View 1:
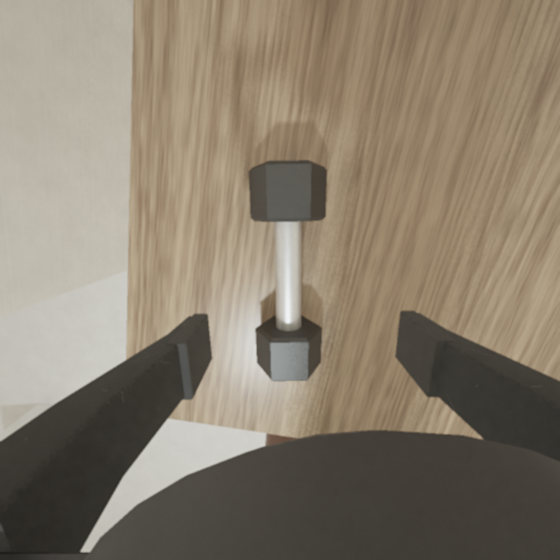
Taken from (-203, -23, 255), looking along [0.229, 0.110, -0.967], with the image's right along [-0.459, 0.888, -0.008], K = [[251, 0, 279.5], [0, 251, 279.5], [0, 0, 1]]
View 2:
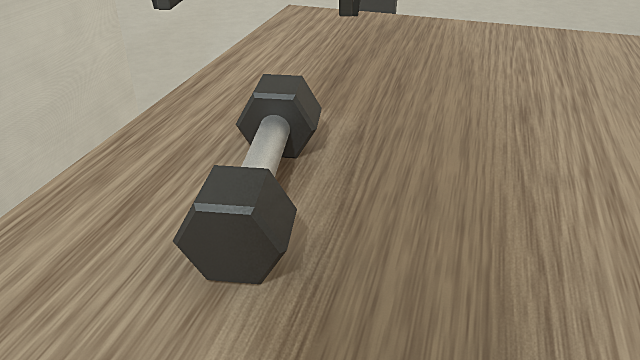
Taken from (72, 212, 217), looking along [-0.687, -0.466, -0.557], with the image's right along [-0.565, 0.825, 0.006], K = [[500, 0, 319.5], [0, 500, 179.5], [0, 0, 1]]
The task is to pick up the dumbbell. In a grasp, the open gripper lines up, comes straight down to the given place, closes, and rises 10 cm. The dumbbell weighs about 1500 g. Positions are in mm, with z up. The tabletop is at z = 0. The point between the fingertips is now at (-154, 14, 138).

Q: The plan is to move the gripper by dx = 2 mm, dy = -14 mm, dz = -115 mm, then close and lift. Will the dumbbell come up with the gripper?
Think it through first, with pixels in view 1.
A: Open fingertips: (230, 275) and (330, 273)
Their height above the table: 22 mm
Way in: clear.
The fingers overlap it by 18 mm from their tips.
Width at the pads: 23 mm
Once gripped, the pads press on it head-on.
Weight: about 1500 g
Center of mass: (288, 276), 1 mm horizontally from the middle of where it's gripped
The pads can hold that.
Answer: Yes.
